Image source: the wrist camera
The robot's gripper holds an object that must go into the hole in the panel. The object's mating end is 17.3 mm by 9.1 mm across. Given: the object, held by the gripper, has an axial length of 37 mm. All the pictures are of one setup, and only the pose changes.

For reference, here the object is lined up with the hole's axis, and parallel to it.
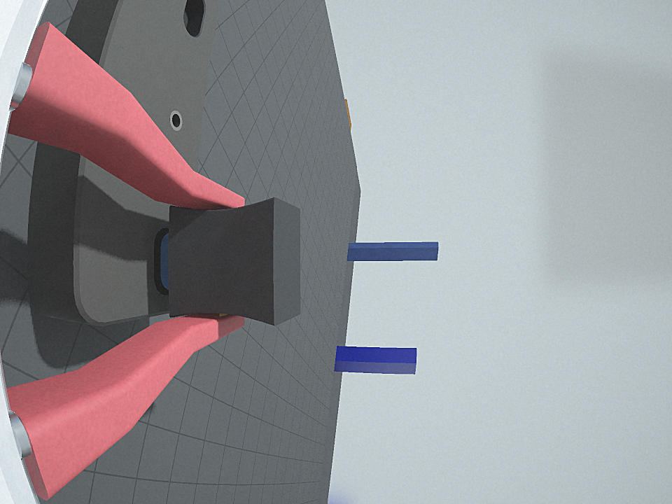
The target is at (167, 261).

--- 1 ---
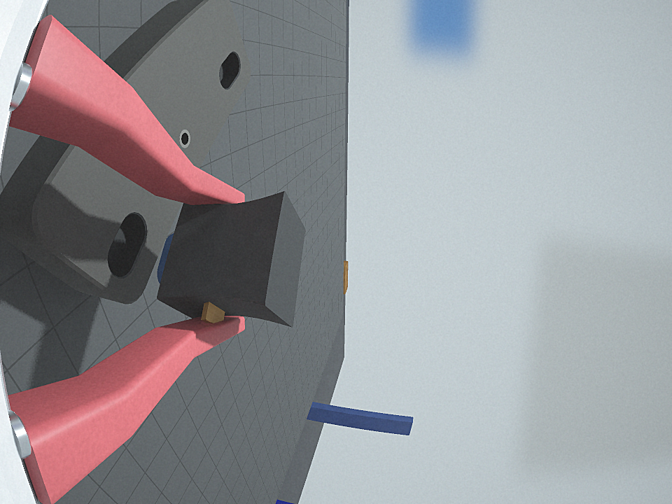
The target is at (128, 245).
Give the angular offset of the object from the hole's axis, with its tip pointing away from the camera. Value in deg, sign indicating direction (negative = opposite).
1

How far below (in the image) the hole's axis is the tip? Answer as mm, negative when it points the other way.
3

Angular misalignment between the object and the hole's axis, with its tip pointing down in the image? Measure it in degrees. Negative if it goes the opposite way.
6
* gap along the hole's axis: 12 mm

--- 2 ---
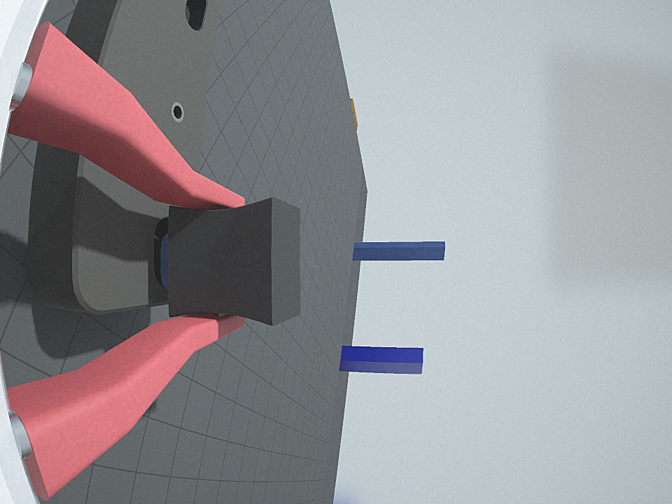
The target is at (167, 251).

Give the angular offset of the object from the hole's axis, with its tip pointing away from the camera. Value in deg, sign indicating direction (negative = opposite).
0

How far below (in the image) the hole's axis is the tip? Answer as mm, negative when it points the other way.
3

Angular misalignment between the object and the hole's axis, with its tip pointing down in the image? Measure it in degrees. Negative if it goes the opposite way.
0
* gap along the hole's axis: 1 mm

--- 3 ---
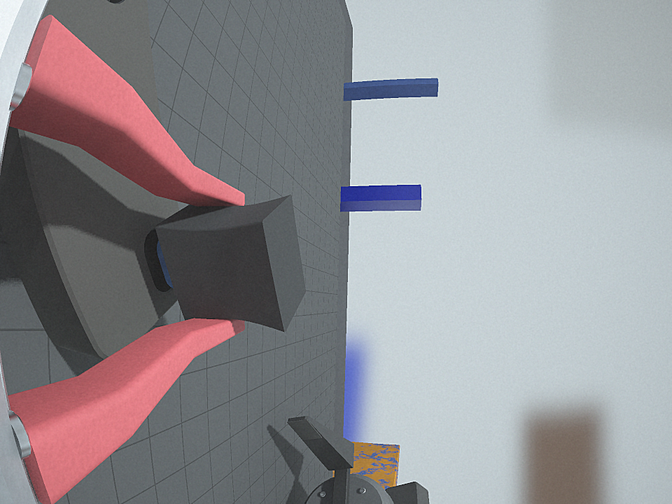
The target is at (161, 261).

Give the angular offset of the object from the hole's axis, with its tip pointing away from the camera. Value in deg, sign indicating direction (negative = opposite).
0

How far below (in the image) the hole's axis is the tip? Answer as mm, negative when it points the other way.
0

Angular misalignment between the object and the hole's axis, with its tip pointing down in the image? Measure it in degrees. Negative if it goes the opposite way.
0
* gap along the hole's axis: 4 mm

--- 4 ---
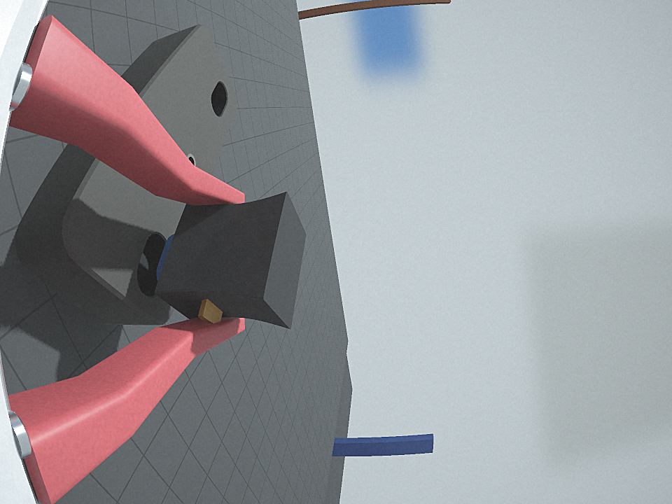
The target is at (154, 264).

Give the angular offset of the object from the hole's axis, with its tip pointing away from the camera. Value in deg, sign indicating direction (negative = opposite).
3

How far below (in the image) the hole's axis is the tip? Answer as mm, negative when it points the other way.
0

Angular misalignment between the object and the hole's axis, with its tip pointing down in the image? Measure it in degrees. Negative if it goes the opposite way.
-4
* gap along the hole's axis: 5 mm

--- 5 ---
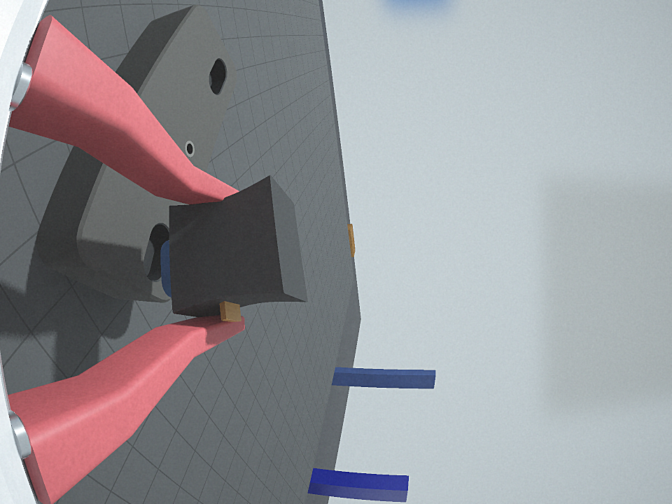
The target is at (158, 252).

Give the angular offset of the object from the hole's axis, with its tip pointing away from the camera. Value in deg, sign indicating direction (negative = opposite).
-3

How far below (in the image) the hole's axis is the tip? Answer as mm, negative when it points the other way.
5

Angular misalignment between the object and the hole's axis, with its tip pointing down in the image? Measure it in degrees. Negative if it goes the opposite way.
12
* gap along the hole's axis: 15 mm

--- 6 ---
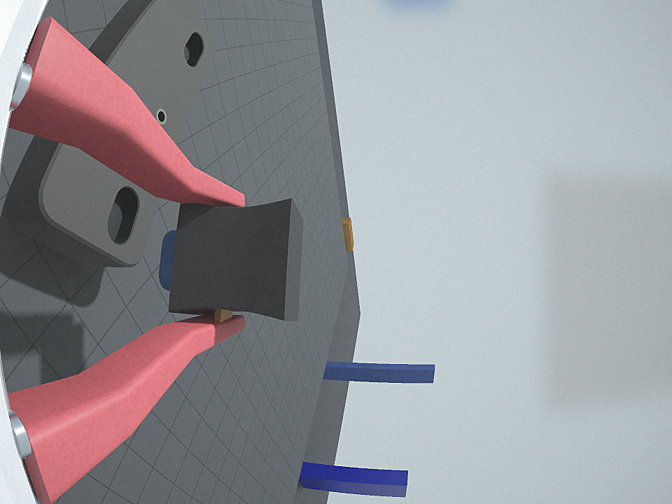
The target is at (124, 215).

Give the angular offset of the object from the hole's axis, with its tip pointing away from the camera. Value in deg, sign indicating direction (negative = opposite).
-8

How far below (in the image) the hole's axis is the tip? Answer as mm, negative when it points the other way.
15

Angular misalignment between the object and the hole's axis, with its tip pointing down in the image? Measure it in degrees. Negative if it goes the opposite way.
-2
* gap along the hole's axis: 25 mm

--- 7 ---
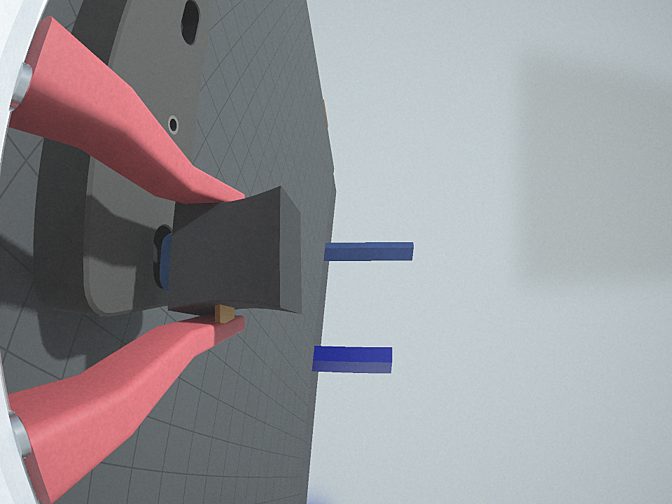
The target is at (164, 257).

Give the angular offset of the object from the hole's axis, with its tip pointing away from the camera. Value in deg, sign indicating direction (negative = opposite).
0

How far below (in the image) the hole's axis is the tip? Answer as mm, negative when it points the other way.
2

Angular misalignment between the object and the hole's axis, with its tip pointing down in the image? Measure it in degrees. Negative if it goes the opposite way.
4
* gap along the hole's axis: 6 mm
